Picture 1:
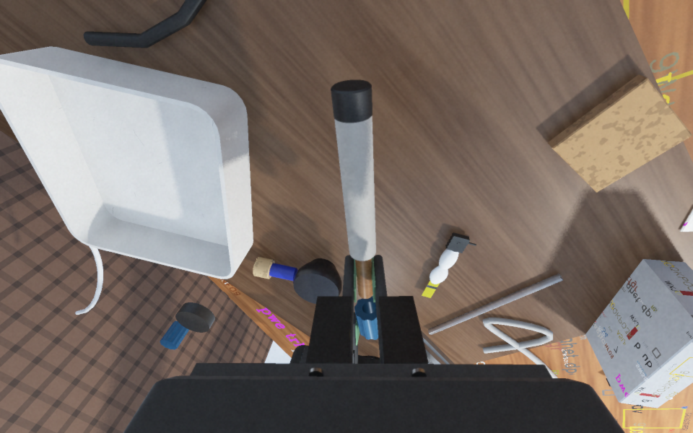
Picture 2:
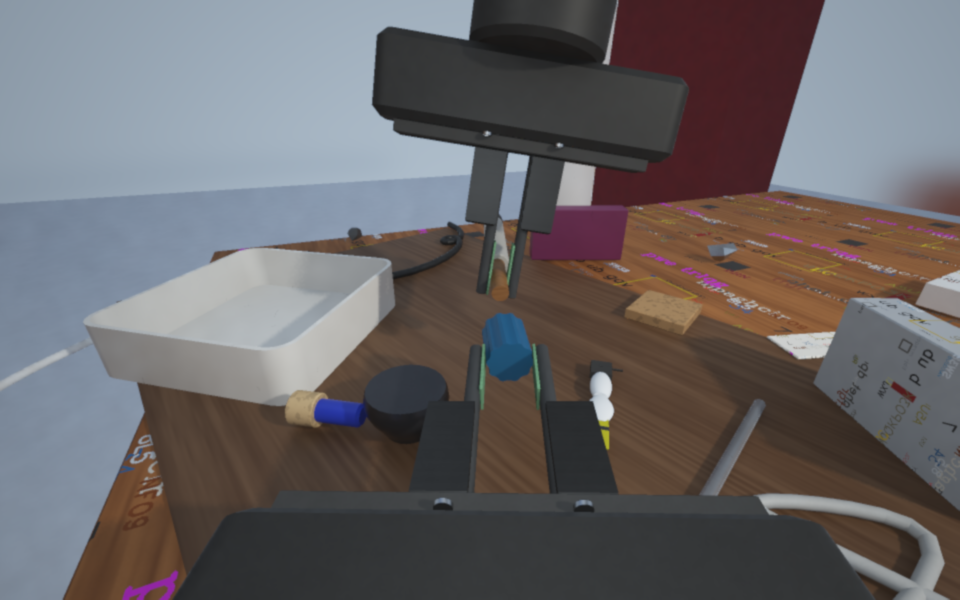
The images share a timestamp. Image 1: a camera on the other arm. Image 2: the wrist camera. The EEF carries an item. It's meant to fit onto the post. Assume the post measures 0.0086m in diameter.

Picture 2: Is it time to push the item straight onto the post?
Not yet. Swing the item's rear end 4° left, pivoting on its leading end. Move the item 6 mm towards the camera. Then slide it straight on.
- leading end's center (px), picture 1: (368, 307)
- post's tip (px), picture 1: (365, 292)
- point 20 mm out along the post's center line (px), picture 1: (366, 312)
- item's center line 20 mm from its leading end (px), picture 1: (371, 324)
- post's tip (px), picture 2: (500, 293)
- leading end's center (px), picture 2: (503, 331)
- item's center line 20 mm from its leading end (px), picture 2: (509, 357)
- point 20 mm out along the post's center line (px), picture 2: (502, 313)
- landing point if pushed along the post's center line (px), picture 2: (500, 304)
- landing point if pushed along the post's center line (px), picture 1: (367, 284)
